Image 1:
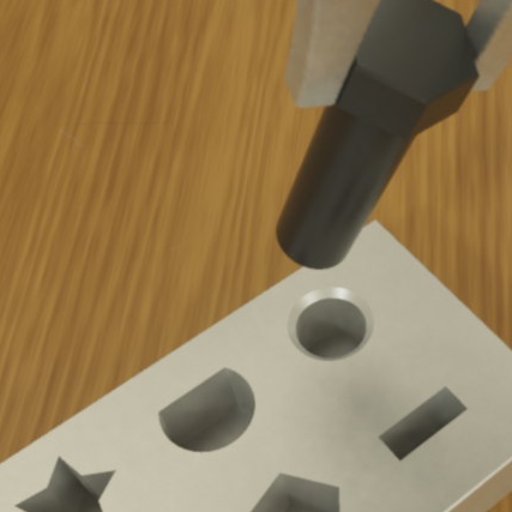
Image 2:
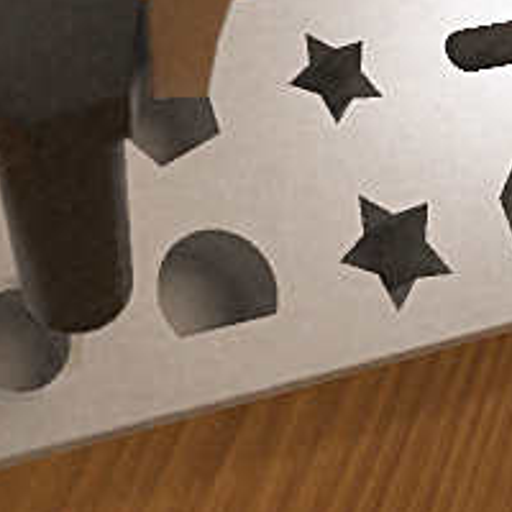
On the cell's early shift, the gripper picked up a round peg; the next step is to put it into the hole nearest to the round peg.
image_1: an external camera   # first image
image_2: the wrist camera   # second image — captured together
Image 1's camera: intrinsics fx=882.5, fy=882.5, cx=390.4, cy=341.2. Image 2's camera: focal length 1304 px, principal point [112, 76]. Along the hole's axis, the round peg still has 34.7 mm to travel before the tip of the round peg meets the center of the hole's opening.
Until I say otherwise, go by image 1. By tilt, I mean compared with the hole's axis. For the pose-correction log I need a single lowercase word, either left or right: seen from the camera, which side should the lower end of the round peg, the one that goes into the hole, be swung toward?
right
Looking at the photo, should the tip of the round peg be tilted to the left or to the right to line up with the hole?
To the right.
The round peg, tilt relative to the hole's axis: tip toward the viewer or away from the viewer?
away
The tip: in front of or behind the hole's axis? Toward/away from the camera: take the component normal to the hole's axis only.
in front
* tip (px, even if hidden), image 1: [311, 240]
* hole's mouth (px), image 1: [330, 323]
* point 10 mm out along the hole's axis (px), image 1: [327, 300]
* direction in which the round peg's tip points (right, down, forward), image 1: [-0.32, 0.40, 0.86]
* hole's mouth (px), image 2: [22, 337]
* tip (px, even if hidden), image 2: [77, 287]
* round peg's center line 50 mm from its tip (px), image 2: [49, 88]
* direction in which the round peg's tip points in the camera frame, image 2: [0.04, 0.58, 0.82]
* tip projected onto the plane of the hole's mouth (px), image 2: [33, 334]
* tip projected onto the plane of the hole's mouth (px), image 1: [324, 327]
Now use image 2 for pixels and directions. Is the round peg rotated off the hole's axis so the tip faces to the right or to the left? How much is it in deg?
right, 16°
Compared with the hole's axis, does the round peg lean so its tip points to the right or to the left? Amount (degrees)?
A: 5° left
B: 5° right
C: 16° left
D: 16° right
D
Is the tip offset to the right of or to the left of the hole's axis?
right
